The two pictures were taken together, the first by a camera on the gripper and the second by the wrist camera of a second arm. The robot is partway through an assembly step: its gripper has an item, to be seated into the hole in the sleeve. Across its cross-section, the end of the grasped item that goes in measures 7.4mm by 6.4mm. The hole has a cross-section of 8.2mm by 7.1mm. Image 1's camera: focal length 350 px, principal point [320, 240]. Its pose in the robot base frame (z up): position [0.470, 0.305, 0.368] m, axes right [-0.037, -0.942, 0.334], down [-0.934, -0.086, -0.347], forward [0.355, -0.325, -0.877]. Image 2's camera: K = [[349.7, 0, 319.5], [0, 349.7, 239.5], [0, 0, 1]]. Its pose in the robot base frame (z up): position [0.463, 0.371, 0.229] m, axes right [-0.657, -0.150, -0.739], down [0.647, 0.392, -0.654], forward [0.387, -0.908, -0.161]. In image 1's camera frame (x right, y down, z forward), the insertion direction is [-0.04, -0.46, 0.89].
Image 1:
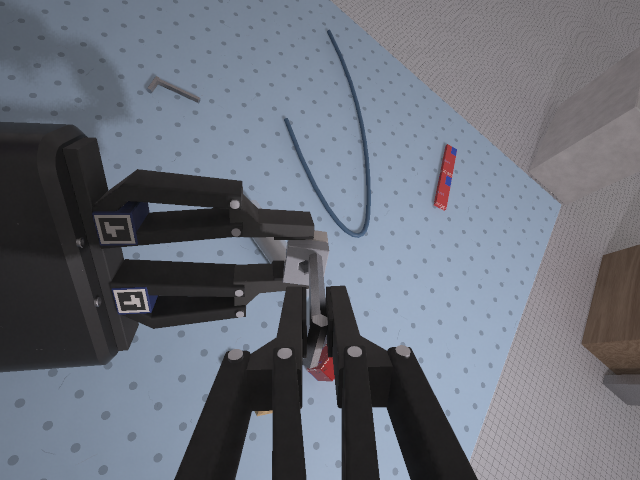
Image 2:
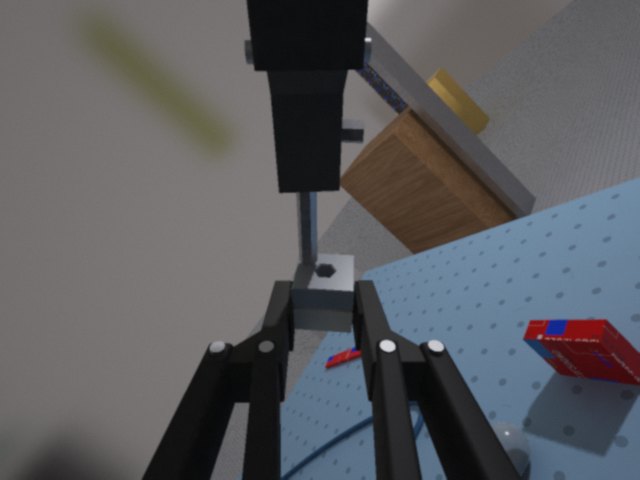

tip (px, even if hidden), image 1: [315, 258]
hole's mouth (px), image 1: [305, 267]
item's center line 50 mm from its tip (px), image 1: [318, 322]
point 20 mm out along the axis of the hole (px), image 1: [305, 289]
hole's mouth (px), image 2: [324, 270]
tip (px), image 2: [308, 261]
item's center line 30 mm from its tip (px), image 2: [306, 194]
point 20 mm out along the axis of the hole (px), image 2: [325, 227]
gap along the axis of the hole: 0.9 mm
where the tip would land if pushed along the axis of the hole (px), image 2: [308, 262]
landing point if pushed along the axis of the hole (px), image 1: [315, 257]
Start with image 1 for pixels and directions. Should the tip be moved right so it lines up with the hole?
no
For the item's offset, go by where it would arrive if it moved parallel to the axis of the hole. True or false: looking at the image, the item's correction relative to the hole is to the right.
False
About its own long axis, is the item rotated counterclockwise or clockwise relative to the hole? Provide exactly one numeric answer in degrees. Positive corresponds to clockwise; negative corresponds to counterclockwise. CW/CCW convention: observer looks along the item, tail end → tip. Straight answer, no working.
2
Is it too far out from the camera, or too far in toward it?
Too far in toward the camera, 6.1 mm.
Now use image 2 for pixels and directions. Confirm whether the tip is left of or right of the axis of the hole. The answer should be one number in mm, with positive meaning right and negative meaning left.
-6.5
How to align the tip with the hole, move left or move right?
right
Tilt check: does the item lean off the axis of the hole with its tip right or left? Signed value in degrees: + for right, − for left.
0
